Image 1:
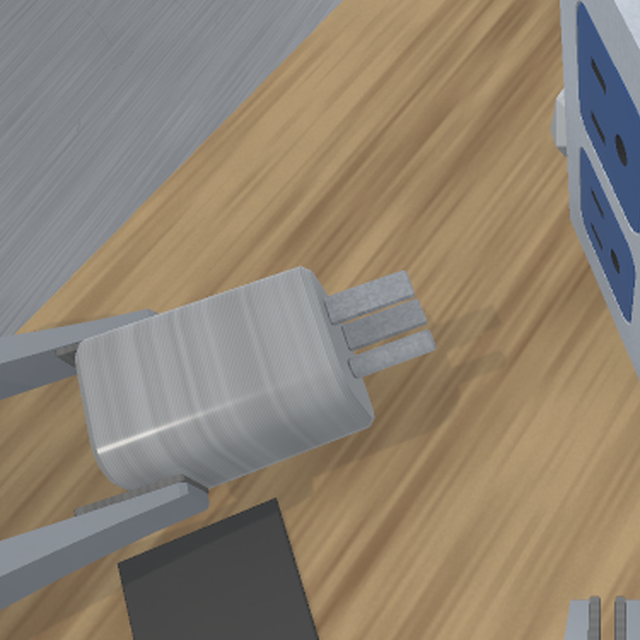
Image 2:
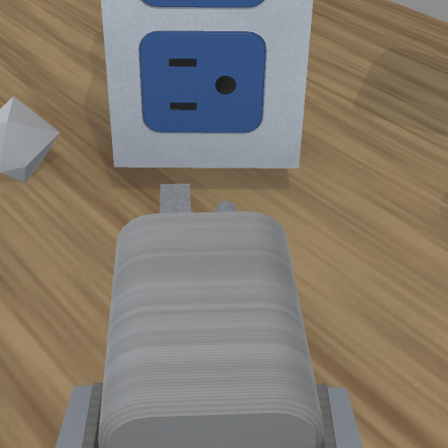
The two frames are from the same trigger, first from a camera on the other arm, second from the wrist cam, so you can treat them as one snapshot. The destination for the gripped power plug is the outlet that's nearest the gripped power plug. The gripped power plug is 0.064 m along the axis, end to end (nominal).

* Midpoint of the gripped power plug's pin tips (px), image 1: (424, 316)
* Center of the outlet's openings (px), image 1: (605, 239)
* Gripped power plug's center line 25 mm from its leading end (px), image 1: (311, 357)
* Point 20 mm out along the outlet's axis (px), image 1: (517, 267)
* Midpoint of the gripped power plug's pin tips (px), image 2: (199, 208)
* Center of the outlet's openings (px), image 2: (202, 85)
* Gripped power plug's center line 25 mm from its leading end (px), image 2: (203, 287)
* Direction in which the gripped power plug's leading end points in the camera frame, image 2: [-0.05, -0.55, 0.83]
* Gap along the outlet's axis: 42.1 mm
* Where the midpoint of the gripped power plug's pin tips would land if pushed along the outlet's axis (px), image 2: (202, 112)
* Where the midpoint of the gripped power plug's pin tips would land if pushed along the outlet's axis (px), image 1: (604, 258)
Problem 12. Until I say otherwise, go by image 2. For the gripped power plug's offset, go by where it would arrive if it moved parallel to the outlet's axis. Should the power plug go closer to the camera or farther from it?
Closer
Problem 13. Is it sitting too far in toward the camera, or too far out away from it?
Too far out away from it
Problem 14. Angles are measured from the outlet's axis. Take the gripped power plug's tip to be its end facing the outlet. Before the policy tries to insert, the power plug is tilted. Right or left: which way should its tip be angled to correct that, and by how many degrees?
Right, 3 degrees
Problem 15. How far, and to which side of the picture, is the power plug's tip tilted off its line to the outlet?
3° to the left
